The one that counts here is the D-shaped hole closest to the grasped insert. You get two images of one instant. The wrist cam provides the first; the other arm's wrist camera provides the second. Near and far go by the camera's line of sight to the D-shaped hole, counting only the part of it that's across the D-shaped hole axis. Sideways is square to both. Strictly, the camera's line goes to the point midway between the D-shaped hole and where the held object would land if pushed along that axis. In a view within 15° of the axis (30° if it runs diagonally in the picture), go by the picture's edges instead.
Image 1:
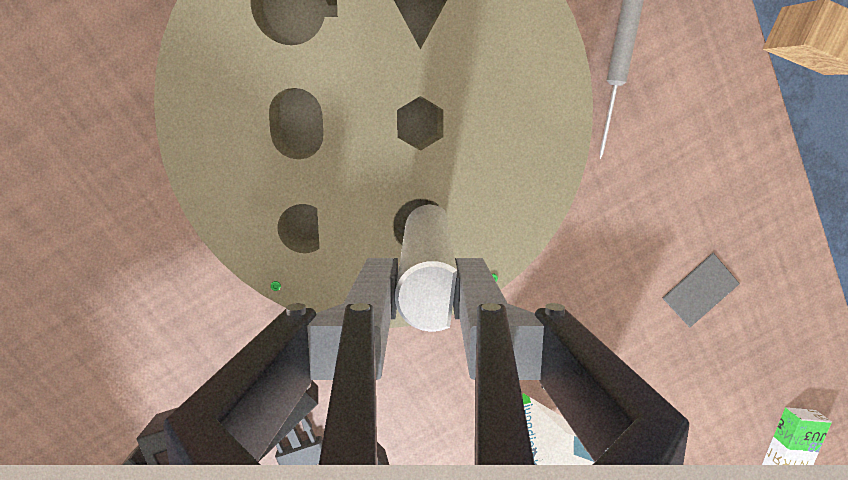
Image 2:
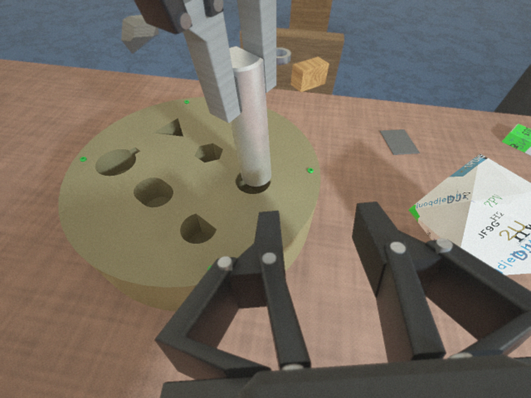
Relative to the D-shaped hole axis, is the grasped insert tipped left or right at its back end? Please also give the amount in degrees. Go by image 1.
left, 4.9°

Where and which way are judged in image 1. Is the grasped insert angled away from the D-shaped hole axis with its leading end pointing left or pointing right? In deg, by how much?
right, 4.9°

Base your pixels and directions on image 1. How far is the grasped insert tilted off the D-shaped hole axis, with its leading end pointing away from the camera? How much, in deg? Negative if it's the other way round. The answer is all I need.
3.5

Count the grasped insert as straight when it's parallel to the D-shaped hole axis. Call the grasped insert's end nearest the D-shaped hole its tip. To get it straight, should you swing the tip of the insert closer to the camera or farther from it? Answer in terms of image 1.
closer

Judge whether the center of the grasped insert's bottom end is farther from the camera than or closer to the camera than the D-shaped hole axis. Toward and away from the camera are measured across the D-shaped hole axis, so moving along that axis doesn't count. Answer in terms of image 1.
farther

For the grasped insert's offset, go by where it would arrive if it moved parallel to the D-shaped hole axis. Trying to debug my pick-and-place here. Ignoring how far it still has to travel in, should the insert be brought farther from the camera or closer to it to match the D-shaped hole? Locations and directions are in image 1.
Closer

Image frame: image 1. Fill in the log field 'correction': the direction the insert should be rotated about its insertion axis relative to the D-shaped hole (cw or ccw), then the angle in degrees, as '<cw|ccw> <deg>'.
ccw 5.9
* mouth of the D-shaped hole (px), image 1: (420, 226)
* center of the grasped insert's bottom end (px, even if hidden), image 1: (429, 227)
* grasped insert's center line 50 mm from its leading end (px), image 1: (430, 259)
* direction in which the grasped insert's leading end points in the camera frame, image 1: [0.00, -0.26, 0.97]
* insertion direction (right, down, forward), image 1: [-0.10, -0.28, 0.95]
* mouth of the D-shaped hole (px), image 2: (253, 180)
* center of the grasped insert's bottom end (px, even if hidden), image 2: (256, 175)
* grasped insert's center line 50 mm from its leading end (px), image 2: (249, 121)
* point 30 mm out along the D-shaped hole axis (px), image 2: (252, 149)
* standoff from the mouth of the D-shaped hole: 2.4 mm
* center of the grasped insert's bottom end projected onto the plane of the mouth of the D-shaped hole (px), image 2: (256, 177)
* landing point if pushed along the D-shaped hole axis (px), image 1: (428, 226)

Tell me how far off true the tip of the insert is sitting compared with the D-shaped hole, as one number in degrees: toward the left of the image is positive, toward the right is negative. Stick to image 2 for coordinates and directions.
-4.9°

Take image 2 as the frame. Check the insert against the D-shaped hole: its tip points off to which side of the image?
Right
